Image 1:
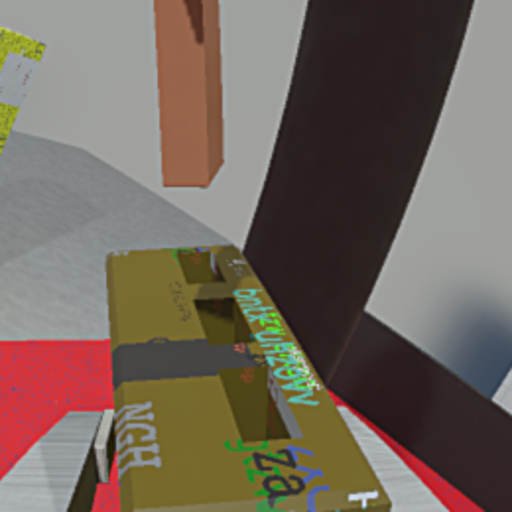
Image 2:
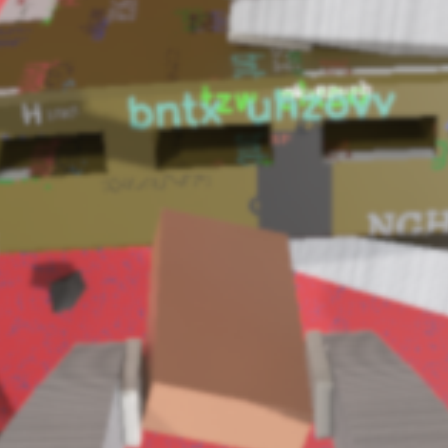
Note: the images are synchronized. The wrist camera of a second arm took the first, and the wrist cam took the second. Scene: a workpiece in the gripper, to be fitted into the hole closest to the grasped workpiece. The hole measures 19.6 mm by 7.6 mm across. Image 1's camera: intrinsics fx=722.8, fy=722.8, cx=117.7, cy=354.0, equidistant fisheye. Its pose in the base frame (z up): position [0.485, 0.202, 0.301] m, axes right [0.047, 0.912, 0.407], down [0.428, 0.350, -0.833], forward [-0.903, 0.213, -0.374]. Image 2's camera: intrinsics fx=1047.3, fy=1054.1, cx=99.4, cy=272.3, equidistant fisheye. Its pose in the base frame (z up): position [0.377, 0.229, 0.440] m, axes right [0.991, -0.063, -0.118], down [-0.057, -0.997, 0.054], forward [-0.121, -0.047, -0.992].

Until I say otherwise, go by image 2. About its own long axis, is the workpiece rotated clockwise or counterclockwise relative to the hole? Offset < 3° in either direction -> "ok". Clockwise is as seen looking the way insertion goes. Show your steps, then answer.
Across its tip, its midline runs from [157, 227] to [281, 253]
Matched to the hole, that would run from [155, 243] to [283, 237]
So it's rolled about 17° clockwise
Answer: clockwise
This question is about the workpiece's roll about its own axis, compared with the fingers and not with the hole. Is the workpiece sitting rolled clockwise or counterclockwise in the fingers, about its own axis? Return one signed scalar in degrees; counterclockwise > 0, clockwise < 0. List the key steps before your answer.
Across its tip, its midline runs from [157, 227] to [281, 253]
Square in the fingers, that would run from [155, 243] to [283, 237]
So it's rolled about 17° clockwise
Answer: -17
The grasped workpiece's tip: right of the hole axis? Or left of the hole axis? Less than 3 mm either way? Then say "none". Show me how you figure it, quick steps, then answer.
Tip at [219, 240], hole at [213, 146]
Gap along the axis ≈ 24.5 mm
Pushed straight in, it lands at [215, 168]
Its miss has a component of 1.3 px right
Scale that way ≈ 6.07 px/mm
Offset = 1.3 / 6.07 = 0.2 mm
Answer: none
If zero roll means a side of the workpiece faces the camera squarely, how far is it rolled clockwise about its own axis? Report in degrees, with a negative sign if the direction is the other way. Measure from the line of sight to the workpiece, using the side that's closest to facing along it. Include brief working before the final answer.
Across its tip, its midline runs from [157, 227] to [281, 253]
Square to the camera, that would run from [155, 243] to [283, 237]
So it's rolled about 17° clockwise
Answer: +17
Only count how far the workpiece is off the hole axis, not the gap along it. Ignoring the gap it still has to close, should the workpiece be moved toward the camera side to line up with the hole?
Yes
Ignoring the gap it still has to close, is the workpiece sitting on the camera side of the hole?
No
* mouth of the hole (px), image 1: [222, 319]
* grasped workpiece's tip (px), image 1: [195, 174]
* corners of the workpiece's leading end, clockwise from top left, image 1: [184, 163], [224, 163], [208, 188], [162, 187]
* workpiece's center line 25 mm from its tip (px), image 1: [189, 11]
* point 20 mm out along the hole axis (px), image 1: [221, 201]
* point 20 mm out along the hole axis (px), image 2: [216, 201]
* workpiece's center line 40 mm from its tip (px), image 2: [227, 412]
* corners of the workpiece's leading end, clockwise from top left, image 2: [162, 207], [287, 234], [275, 272], [152, 246]
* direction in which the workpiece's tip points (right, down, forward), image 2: [0.08, -0.51, 0.86]
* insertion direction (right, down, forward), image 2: [0.08, -0.51, 0.86]
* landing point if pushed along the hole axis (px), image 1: [198, 321]
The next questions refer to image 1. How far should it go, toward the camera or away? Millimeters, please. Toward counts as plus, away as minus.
-0.8 mm
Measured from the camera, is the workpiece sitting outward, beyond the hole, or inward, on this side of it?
Inward
